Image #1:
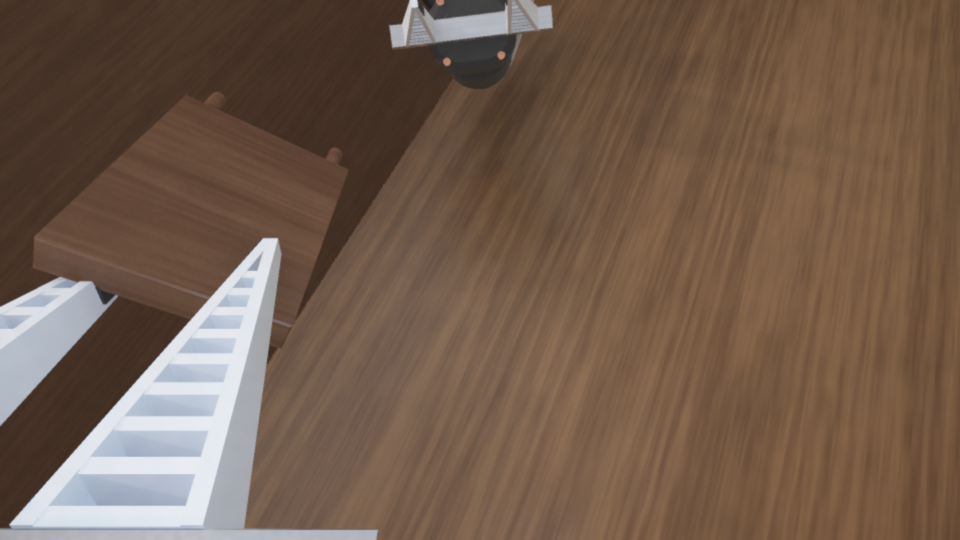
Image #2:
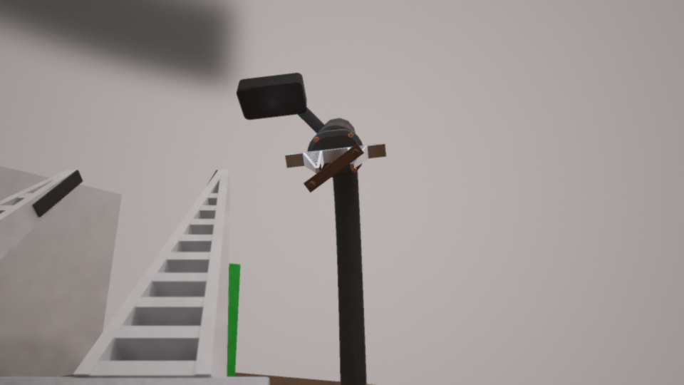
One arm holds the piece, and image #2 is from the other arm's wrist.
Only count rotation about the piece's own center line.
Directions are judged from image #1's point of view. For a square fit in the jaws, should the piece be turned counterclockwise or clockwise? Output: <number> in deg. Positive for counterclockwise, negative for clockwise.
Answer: 30
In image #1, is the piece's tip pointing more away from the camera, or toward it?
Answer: Away
